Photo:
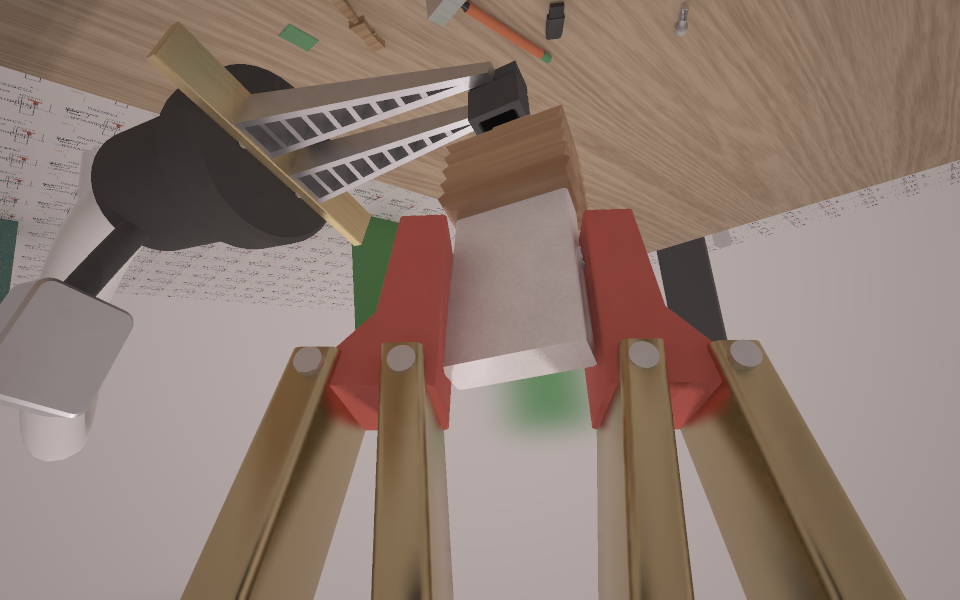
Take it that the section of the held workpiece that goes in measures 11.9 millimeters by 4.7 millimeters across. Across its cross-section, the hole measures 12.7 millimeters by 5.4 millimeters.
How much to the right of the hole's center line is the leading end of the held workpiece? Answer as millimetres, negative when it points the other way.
4.4
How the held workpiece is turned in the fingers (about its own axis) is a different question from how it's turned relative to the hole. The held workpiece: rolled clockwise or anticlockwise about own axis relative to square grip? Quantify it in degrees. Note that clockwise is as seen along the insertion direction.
Anticlockwise, 19.9 degrees
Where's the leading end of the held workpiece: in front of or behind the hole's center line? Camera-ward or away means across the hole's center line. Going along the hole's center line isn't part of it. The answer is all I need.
In front
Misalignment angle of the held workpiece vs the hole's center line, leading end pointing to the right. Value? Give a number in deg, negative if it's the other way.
2.3
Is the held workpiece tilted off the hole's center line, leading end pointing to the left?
No
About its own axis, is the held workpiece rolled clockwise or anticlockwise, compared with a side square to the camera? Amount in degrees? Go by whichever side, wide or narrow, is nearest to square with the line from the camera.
Anticlockwise, 19.5 degrees
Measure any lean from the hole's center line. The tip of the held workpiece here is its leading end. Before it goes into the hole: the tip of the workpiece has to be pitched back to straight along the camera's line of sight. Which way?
Toward the lens
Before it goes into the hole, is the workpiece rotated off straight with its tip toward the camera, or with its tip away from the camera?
It's rotated with its tip away from the camera.
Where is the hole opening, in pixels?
(499, 123)
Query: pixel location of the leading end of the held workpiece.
(514, 127)
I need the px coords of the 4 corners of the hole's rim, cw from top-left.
(479, 124), (514, 109), (520, 122), (486, 135)
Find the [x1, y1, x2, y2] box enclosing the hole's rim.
[479, 109, 520, 135]
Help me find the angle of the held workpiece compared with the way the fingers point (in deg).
6.9 degrees
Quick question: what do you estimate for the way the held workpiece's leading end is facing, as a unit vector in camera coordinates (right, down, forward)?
[0.05, -0.75, 0.66]
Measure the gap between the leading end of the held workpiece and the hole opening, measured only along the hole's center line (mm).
23.0 mm
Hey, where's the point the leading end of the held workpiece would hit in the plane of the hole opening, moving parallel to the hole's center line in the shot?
(510, 79)
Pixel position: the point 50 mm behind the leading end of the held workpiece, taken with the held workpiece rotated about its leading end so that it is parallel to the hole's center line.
(525, 268)
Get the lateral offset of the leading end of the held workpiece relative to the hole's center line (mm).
16.3 mm
